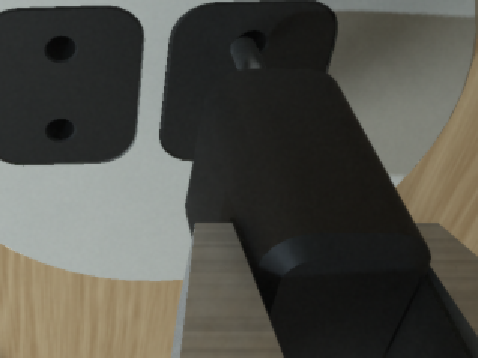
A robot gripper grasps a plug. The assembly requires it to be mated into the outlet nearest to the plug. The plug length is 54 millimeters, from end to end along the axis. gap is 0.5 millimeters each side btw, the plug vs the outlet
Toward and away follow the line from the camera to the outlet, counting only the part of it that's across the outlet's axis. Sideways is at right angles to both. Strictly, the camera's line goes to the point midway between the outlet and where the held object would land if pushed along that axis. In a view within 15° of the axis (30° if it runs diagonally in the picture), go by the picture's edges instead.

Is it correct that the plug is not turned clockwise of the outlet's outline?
No
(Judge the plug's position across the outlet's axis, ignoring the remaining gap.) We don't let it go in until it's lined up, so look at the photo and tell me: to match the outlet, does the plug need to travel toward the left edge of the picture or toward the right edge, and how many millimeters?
Toward the right edge, 2.0 mm
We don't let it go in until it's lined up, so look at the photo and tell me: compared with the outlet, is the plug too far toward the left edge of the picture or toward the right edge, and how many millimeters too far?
Toward the left edge, 2.0 mm
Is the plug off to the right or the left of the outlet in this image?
The left
